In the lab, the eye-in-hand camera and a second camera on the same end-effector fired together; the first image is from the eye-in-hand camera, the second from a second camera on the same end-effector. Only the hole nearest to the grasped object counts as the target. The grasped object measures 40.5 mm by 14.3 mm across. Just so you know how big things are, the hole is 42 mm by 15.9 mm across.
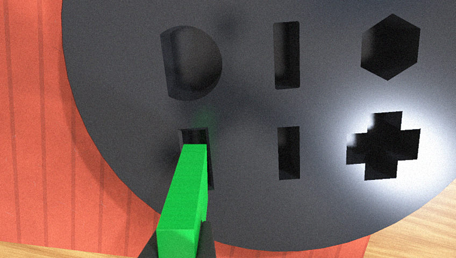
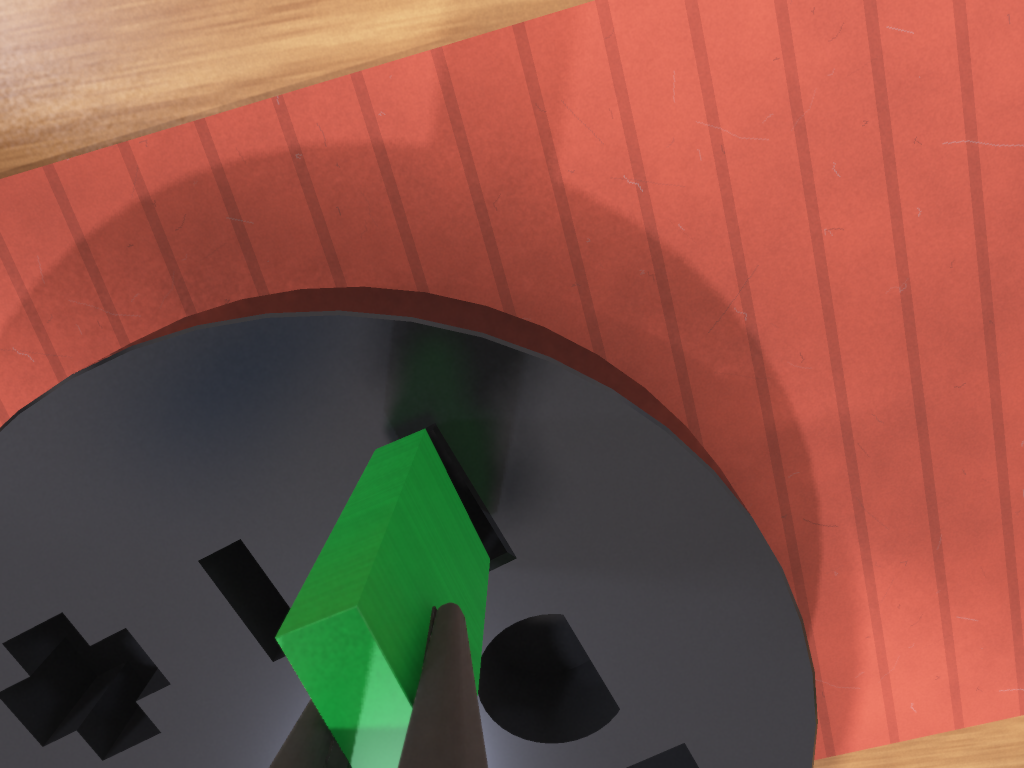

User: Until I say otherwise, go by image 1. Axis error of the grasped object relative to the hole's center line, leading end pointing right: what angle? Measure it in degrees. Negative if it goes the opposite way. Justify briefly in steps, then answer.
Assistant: Leading end at [196, 172]
50 mm back along its center line: [187, 218]
If it were straight, that would be at [186, 215]
The difference has a component of 1.5 px right
At about 1.97 px/mm, that's 1.5 / 1.97 = 0.8 mm
Its tail end leans asin(0.8 / 50) = 1° that way, so its leading end points left
Answer: -1
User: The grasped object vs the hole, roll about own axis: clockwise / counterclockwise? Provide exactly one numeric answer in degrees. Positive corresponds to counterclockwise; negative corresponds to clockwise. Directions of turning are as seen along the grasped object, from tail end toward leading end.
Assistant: -5
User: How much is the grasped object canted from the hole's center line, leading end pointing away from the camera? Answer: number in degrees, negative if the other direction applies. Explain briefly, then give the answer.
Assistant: If it were straight, the grasped object would be seen about 26° from end-on
It's seen about 28° from end-on
Its tail end leans 28 - 26 = 2° farther from the camera, so its leading end points closer to the camera
Answer: -2
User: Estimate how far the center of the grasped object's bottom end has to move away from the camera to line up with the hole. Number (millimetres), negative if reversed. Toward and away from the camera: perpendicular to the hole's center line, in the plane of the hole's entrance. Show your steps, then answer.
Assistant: Image 1: leading end at [196, 172], hole at [196, 160]
Image 2: leading end at [433, 505], hole at [445, 508]
Let g be the gap along the axis, d the offset away from image 1's camera, and s the offset to the right in image 1
s ≈ 1.6 mm
In image 1 it looks 7.7 mm out along the axis: 0.41 g + 0.91 d - 0.01 s = 7.7
In image 2 it looks -0.3 mm out along the axis: 0.44 g - 0.84 d + 0.32 s = -0.3
Solving: g = 7.7 mm, d = 5.0 mm
Answer: -5.0
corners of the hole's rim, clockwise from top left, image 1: [181, 132], [205, 130], [211, 187], [188, 189]
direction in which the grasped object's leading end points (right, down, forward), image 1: [-0.01, -0.34, 0.94]
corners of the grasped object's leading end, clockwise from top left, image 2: [375, 449], [425, 428], [490, 559], [442, 577]
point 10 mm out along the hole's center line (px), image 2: [442, 525]
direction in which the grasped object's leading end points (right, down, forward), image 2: [0.02, -0.27, 0.96]
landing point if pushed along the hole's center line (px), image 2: [436, 492]
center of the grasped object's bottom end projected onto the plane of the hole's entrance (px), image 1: [197, 167]
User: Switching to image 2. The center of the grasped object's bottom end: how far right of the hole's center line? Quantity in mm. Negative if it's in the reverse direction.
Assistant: -3.3
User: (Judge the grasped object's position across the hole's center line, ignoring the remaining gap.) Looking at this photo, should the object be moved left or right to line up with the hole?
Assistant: It should be moved right.
